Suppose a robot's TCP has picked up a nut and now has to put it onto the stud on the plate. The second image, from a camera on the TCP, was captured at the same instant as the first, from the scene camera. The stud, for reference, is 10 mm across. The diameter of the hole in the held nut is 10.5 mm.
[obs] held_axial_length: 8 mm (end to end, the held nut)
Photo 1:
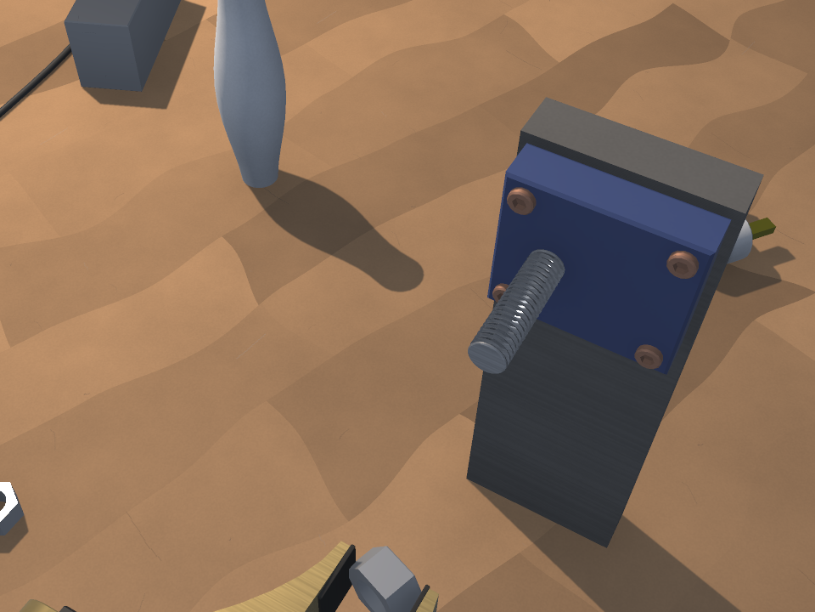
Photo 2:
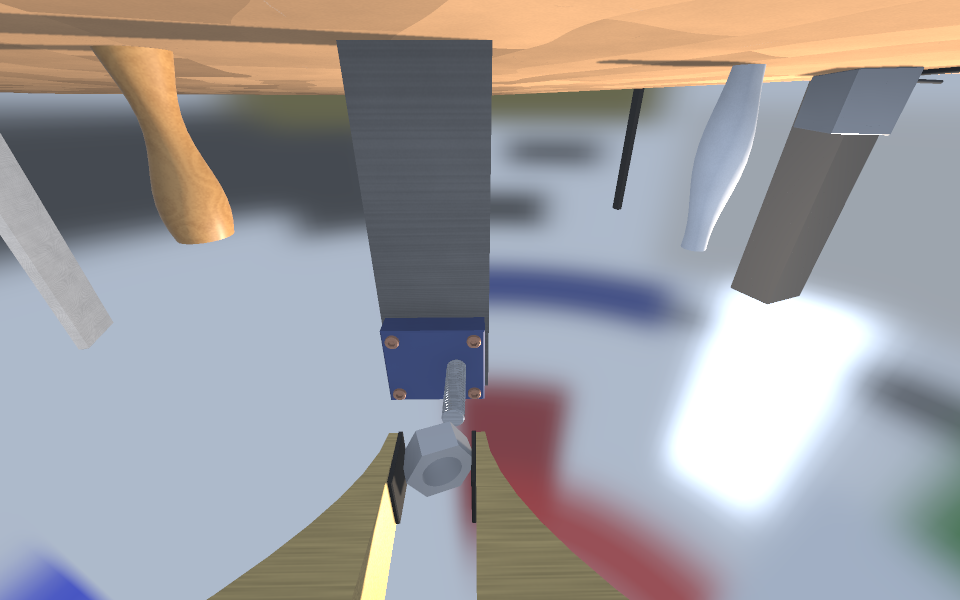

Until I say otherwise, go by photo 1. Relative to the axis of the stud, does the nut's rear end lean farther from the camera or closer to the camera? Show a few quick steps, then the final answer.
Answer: If it were straight, the nut would be seen about 68° from end-on
It's seen about 73° from end-on
Its rear end leans 73 - 68 = 5° farther from the camera, so its leading end points closer to the camera
=> Farther
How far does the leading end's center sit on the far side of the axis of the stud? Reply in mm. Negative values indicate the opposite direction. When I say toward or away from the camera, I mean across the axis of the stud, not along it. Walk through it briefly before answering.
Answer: Photo 1: leading end at (400, 575), stud at (486, 359)
Photo 2: leading end at (434, 445), stud at (453, 419)
Let g be the gap along the axis, d the offset away from photo 1's camera, and s the offset to the right in photo 1
s ≈ 9.1 mm
In photo 1 it looks 51.7 mm out along the axis: 0.81 g + 0.58 d - 0.01 s = 51.7
In photo 2 it looks 7.2 mm out along the axis: 0.74 g - 0.67 d - 0.09 s = 7.2
Solving: g = 40.5 mm, d = 32.8 mm
=> 32.8
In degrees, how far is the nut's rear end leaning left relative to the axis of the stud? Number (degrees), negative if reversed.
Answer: 18
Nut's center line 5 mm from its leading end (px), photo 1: (383, 589)
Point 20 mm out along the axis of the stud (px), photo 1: (444, 423)
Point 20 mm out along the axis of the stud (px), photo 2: (450, 460)
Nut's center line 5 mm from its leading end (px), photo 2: (439, 460)
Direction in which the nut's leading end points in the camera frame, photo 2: [-0.34, -0.44, 0.83]
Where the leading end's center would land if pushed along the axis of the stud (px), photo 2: (445, 355)
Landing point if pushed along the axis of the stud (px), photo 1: (479, 444)
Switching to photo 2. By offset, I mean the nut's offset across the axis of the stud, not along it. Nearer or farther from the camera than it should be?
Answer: nearer
